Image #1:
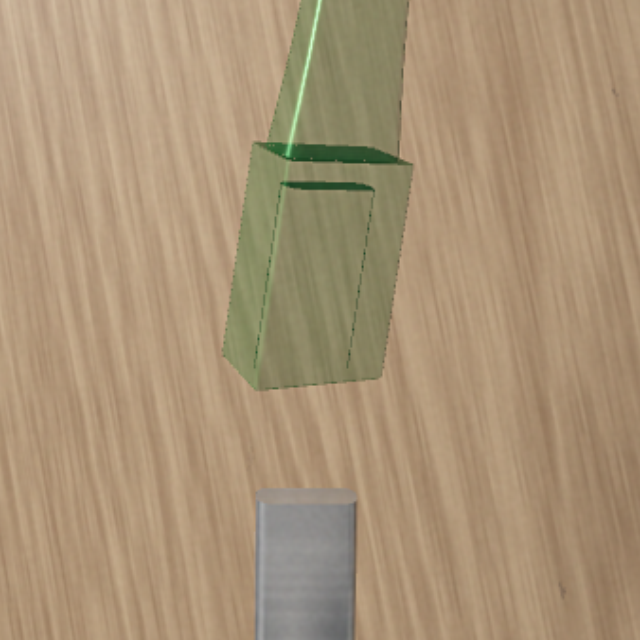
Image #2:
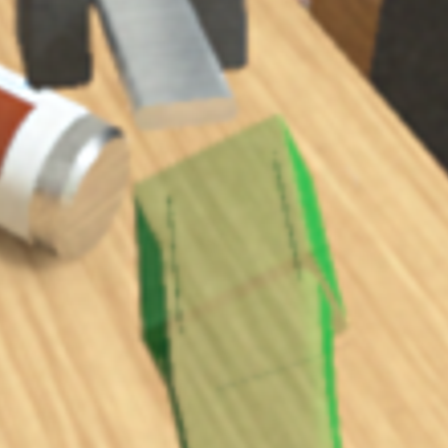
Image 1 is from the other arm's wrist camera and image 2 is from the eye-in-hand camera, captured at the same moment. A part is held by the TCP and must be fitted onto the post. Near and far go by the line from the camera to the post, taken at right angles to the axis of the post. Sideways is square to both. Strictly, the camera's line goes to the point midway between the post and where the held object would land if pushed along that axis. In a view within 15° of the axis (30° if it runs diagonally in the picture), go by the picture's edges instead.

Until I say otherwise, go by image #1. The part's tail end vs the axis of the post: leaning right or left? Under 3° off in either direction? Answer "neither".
Right

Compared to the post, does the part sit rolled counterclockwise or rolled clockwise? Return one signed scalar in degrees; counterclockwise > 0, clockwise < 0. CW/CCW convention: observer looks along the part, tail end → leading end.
24.2

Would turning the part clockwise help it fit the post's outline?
Yes.

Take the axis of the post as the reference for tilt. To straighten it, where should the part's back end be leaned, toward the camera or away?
It should be leaned toward the camera.

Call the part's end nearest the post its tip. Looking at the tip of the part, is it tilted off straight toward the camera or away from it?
Toward

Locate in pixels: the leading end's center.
[301, 368]

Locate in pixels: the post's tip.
[306, 495]

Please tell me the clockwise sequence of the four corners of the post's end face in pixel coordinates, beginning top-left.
[255, 487], [353, 487], [358, 503], [257, 503]

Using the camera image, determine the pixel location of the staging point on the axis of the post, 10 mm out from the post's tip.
[307, 385]

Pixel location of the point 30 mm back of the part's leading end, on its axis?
[351, 28]

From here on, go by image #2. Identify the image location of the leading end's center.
[222, 180]

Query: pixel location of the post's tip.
[186, 114]

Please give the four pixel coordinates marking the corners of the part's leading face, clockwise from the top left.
[130, 182], [279, 109], [314, 178], [165, 252]

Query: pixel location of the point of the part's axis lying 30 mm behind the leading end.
[260, 441]

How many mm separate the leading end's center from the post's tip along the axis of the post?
11.6 mm

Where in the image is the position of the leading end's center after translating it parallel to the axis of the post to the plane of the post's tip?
[192, 111]

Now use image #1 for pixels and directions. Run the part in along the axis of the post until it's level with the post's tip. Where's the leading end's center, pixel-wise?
[300, 496]

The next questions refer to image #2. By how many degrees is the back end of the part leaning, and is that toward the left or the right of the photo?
7.9°, toward the left.
